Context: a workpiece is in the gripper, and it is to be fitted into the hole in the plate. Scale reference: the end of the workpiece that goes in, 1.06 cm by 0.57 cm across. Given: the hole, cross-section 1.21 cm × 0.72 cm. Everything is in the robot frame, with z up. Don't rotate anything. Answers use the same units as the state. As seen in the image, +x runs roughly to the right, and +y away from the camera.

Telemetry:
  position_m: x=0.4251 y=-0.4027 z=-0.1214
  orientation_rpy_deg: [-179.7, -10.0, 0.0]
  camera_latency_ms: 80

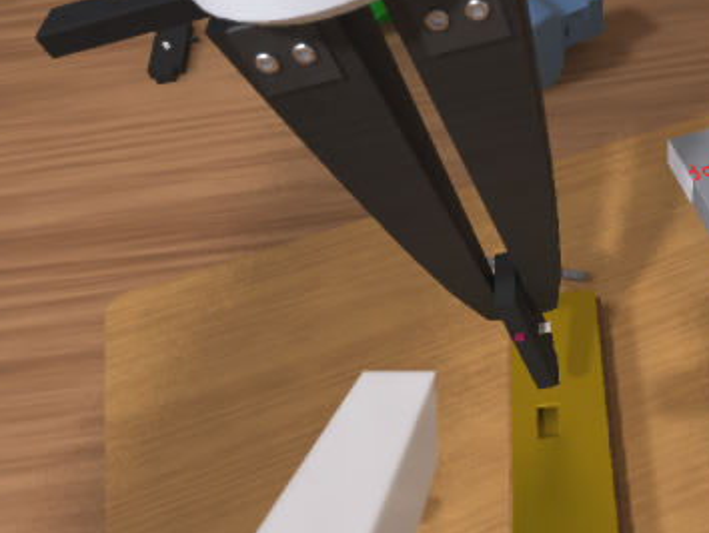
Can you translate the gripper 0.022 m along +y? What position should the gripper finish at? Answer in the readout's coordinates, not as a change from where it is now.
x=0.4251 y=-0.3807 z=-0.1214

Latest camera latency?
80 ms

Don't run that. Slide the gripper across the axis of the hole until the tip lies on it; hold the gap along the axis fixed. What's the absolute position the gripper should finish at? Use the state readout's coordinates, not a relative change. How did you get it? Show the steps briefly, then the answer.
Now at x=0.4251 y=-0.4027 z=-0.1214
Move by x=-0.0028 y=-0.0044 z=0.0000
x: 0.4251 - 0.0028 = 0.4223
y: -0.4027 - 0.0044 = -0.4071
z: -0.1214 + 0.0000 = -0.1214
Final answer: x=0.4223 y=-0.4071 z=-0.1214
